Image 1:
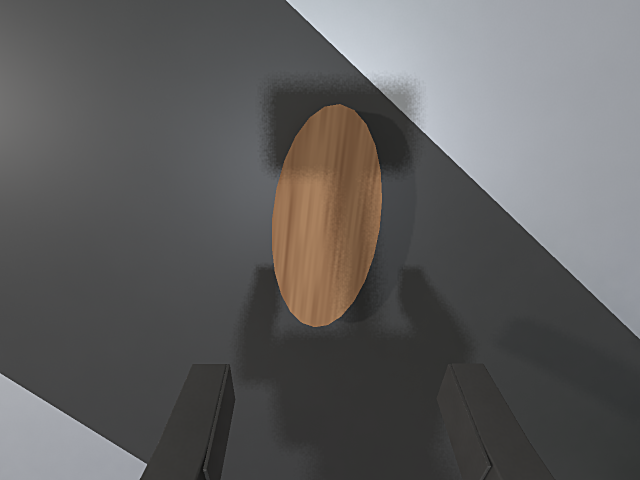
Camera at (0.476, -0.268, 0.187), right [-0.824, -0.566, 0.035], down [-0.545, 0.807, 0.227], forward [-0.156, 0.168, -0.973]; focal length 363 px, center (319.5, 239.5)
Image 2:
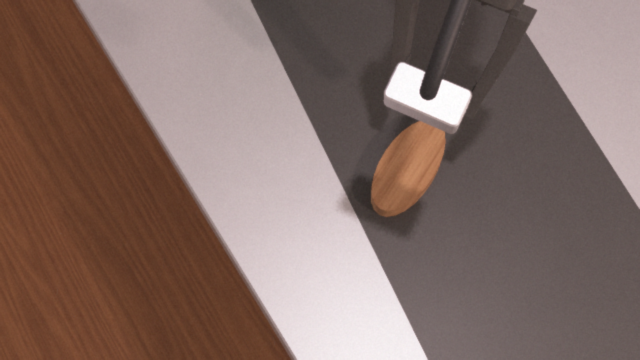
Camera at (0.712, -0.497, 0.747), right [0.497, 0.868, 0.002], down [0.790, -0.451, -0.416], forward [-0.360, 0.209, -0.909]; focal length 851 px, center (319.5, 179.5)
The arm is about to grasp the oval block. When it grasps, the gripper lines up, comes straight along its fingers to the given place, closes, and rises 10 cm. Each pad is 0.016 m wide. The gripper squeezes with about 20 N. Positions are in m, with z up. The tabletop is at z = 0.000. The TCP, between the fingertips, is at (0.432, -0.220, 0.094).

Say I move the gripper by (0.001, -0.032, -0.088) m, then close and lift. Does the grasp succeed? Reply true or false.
false

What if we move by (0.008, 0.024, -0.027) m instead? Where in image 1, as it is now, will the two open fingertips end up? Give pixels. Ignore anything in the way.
(193, 373) and (358, 373)
